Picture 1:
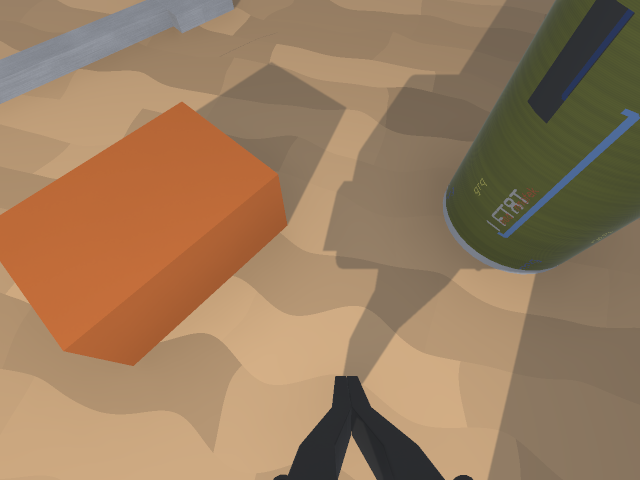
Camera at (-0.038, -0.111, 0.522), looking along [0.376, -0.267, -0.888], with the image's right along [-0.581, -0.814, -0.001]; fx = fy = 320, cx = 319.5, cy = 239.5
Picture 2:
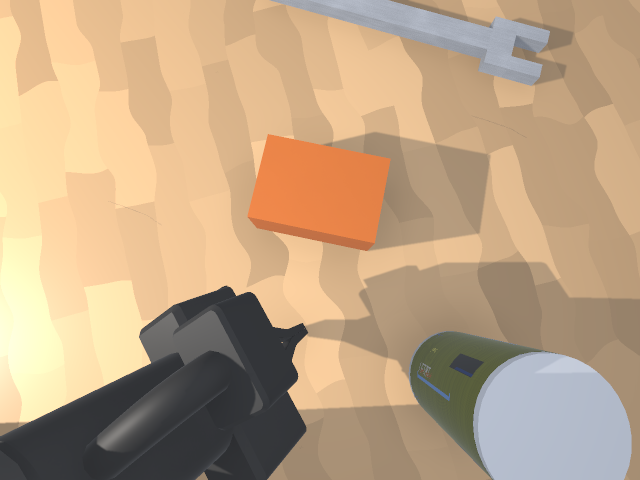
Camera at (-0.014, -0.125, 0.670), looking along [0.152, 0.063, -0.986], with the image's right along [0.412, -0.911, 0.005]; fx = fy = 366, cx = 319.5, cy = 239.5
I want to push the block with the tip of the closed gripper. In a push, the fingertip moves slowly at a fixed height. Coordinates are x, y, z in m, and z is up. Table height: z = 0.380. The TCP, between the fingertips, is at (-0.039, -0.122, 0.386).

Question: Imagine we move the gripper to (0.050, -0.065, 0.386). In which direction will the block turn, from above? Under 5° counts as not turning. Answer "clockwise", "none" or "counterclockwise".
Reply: clockwise

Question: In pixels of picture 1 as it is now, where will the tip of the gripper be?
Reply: (119, 289)

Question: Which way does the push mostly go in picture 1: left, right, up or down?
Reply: left

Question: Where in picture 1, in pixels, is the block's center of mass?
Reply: (158, 227)

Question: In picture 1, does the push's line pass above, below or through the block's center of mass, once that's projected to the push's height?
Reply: Below it

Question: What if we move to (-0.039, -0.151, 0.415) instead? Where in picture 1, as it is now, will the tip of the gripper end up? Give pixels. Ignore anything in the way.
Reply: (422, 328)
